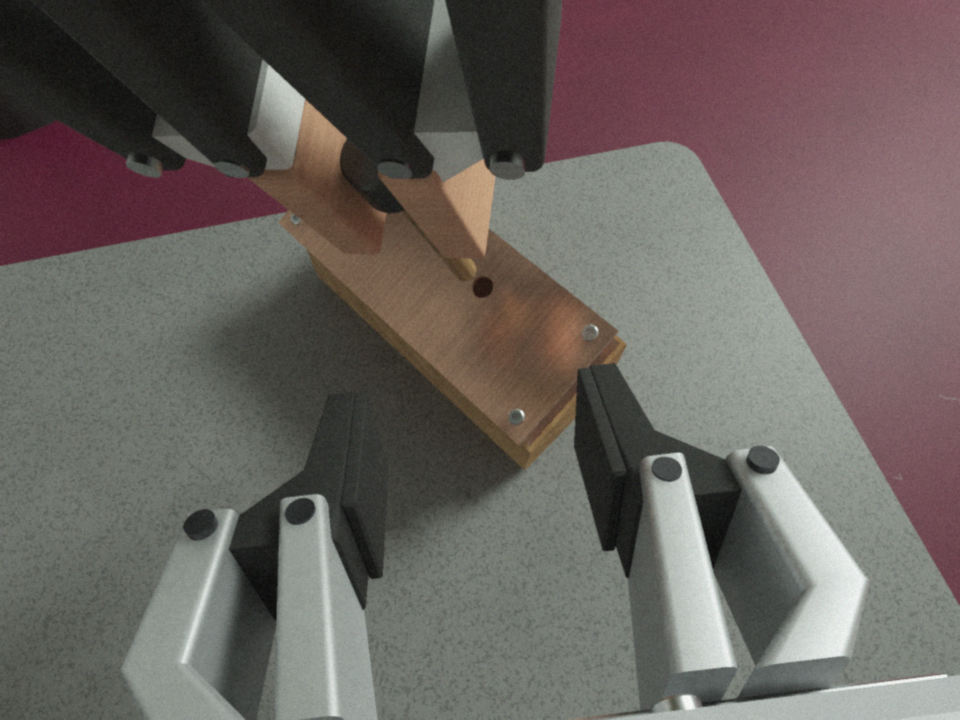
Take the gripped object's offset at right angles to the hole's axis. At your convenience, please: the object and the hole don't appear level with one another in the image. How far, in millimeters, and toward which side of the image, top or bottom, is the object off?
Toward the bottom, 0.6 mm
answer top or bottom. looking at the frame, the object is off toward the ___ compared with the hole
bottom
